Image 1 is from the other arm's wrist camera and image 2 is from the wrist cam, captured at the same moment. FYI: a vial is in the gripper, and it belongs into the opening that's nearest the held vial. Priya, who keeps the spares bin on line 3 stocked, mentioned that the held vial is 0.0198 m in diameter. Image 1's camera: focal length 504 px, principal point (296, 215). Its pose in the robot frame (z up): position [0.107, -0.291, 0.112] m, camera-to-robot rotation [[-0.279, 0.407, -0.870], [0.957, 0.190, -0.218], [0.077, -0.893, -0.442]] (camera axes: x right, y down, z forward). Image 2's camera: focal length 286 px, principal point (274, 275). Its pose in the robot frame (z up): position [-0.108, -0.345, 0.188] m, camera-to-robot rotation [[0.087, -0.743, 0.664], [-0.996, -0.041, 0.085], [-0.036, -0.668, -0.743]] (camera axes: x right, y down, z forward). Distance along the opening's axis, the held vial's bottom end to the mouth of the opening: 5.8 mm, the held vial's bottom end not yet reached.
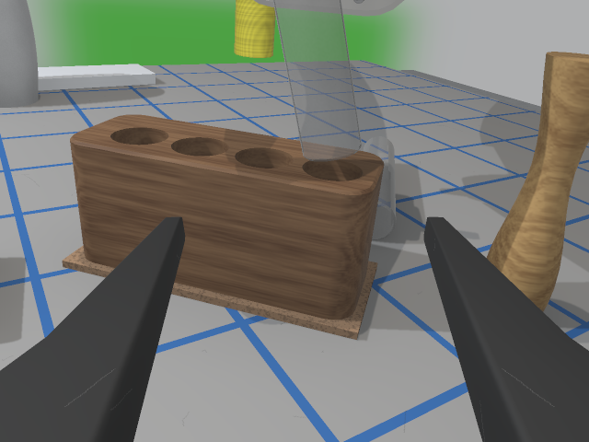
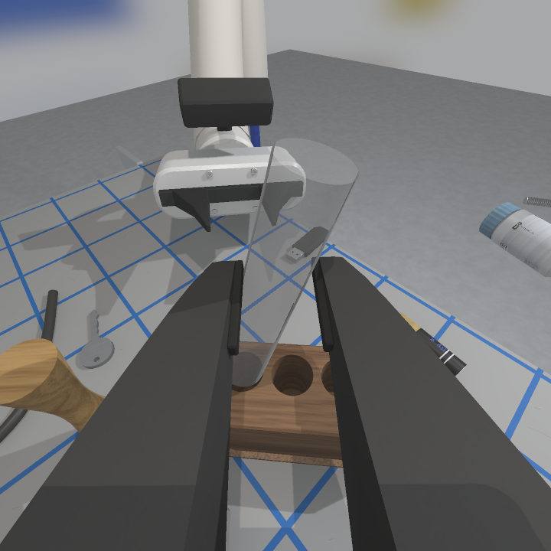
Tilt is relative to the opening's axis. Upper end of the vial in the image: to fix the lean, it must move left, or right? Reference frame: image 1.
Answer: right

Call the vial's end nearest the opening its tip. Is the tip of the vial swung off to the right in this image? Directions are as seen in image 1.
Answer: Yes.

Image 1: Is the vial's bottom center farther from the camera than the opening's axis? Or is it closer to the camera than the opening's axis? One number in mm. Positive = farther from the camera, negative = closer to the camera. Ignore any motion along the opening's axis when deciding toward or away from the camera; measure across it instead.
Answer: 0.7

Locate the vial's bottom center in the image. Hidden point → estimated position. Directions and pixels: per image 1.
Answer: (332, 152)

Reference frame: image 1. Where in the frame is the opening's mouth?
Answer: (332, 169)

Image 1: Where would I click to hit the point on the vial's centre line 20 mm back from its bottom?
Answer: (322, 92)

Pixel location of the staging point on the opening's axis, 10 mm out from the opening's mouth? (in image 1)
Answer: (335, 141)

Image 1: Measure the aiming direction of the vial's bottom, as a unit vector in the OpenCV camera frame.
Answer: [0.19, 0.90, 0.40]

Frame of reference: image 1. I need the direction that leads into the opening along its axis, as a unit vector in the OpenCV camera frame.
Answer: [-0.08, 0.89, 0.44]

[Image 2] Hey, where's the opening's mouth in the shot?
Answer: (242, 370)

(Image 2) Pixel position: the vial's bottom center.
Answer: (242, 367)

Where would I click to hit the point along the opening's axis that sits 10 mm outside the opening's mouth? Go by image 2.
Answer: (240, 361)

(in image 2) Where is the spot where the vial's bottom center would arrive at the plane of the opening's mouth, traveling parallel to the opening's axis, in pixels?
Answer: (244, 372)

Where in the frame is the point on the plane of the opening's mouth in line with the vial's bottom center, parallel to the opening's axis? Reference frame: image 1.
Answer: (330, 168)
